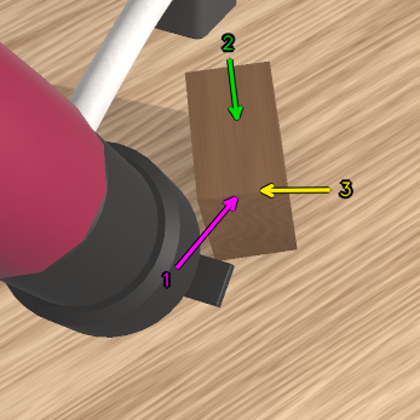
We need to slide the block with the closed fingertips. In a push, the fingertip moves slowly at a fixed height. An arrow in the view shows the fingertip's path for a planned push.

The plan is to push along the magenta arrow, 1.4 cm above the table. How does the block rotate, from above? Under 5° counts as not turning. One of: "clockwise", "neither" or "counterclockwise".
counterclockwise
